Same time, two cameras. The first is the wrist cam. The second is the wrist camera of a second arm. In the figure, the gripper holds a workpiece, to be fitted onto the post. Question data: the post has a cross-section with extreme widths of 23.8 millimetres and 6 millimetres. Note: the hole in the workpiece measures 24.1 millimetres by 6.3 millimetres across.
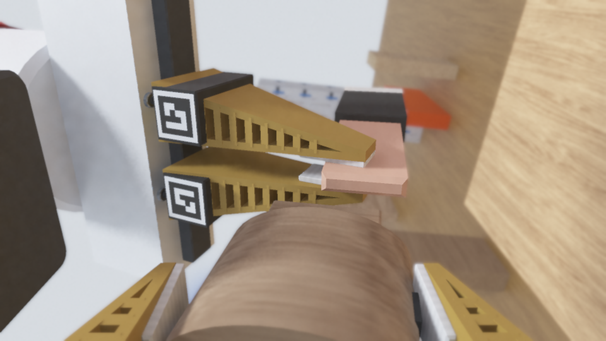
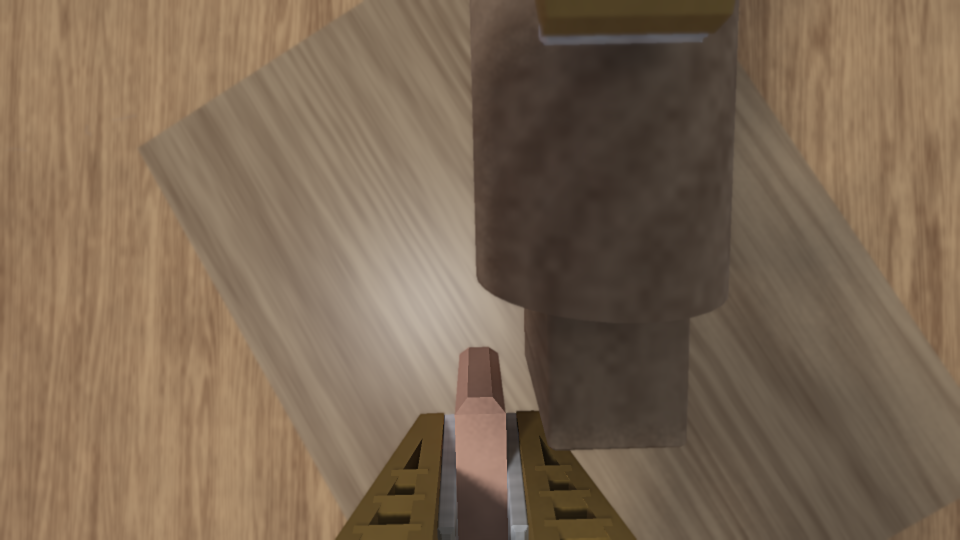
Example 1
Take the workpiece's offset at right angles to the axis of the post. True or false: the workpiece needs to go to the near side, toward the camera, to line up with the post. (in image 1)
True
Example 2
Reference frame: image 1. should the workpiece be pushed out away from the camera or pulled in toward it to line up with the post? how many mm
pulled in toward the camera, 14 mm
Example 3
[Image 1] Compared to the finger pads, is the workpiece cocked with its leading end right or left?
Right
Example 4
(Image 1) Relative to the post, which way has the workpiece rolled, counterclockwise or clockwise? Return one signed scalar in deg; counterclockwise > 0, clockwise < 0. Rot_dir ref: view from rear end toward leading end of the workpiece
0
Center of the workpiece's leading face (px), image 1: [325, 224]
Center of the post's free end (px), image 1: [363, 186]
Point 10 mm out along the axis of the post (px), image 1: [361, 202]
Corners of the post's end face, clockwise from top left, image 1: [326, 178], [402, 184], [401, 194], [325, 188]
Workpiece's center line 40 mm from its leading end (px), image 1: [300, 324]
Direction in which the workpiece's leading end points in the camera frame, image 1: [0.17, -0.36, 0.92]
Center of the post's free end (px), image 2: [479, 369]
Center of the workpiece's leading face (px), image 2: [590, 392]
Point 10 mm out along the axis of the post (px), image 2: [477, 296]
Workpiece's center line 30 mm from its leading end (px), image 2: [591, 136]
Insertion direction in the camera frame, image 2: [0.02, 0.99, 0.15]
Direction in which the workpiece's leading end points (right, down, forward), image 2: [0.02, 0.99, 0.15]
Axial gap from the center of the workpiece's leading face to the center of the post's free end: 0 mm
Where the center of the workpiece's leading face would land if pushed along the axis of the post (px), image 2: [590, 393]
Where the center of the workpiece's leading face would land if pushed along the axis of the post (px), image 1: [325, 224]
